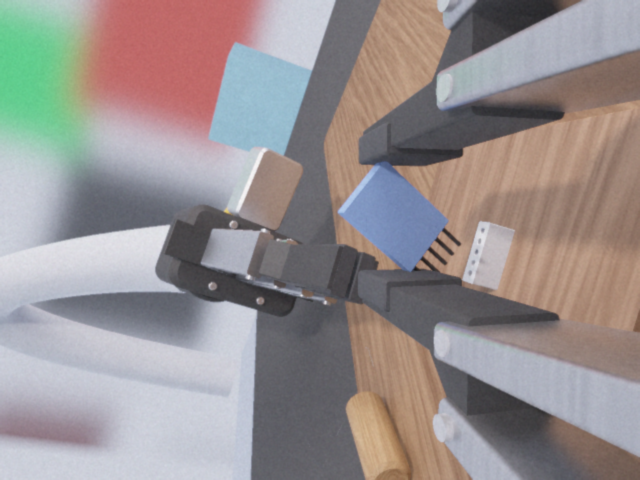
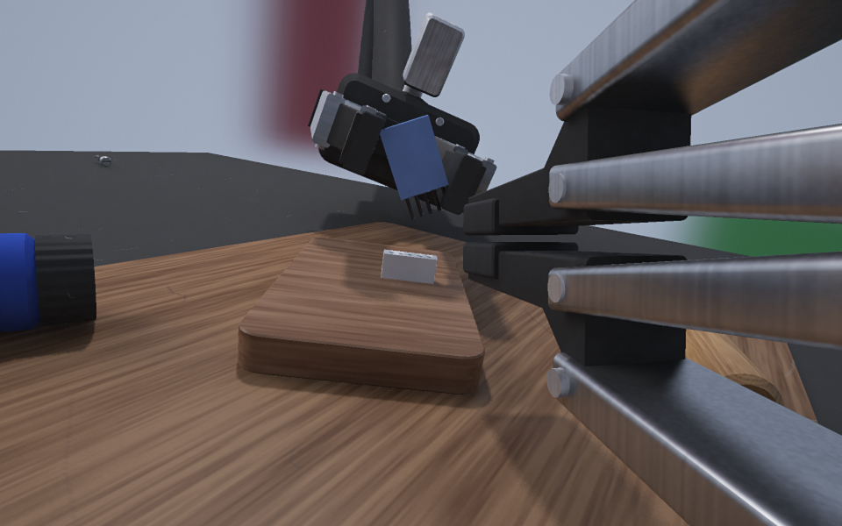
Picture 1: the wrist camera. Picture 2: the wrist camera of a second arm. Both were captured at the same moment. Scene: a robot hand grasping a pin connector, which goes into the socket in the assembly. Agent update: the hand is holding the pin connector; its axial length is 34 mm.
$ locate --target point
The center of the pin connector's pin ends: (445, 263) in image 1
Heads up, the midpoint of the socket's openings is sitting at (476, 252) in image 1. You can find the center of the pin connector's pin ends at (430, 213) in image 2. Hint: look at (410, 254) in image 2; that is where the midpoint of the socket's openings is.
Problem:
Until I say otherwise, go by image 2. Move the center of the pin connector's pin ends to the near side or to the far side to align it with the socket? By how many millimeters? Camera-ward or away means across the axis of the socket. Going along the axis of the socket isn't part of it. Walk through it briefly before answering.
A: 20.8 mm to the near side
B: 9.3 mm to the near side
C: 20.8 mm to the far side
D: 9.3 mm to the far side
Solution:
Image 2: tip at (430, 213), socket at (410, 254)
Image 1: tip at (445, 263), socket at (476, 252)
Let g be the gap along the axis, d the offset away from image 2's camera, and s the offset to the right in image 2
s ≈ 5.4 mm
In image 2 it looks 16.5 mm out along the axis: 0.97 g + 0.25 d = 16.5
In image 1 it looks 7.0 mm out along the axis: 0.83 g - 0.56 d + 0.01 s = 7.0
Solving: g = 14.6 mm, d = 9.3 mm
Answer: B
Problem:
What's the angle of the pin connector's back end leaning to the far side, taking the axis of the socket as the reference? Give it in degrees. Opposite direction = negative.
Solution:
-1
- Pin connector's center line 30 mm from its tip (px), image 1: (372, 196)
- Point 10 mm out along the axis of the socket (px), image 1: (448, 244)
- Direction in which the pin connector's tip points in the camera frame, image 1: [0.74, 0.62, 0.26]
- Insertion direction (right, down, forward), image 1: [0.93, 0.25, 0.26]
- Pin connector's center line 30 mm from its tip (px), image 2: (406, 134)
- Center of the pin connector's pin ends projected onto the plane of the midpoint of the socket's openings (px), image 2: (425, 250)
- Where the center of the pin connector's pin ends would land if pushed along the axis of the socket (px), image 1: (488, 275)
